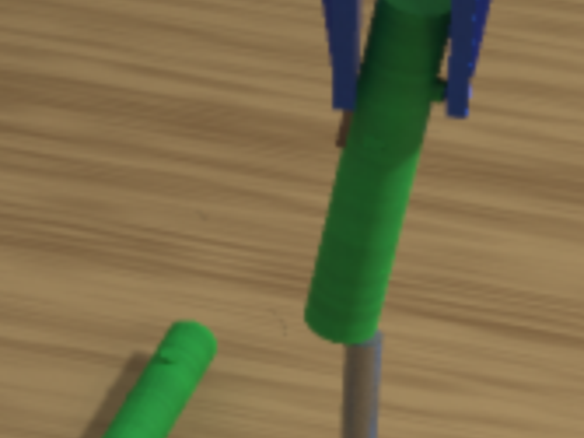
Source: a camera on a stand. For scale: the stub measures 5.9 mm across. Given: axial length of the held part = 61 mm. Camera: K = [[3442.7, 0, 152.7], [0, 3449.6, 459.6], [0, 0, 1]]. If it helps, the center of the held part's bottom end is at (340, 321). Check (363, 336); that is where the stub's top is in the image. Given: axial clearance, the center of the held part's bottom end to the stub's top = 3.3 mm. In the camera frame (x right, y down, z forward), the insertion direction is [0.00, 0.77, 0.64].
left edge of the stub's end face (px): (344, 335)
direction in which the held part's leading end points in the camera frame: [-0.15, 0.74, 0.65]
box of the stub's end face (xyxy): [344, 324, 382, 347]
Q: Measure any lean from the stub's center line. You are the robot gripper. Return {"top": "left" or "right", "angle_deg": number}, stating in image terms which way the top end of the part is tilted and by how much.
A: {"top": "right", "angle_deg": 9}
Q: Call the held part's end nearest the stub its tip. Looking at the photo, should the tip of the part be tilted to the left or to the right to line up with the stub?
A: To the right.
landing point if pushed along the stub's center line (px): (339, 338)
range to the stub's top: 53.6 cm
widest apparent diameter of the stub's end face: 38 px
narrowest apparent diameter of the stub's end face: 23 px
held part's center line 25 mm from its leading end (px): (370, 193)
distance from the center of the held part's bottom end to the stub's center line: 3.9 mm
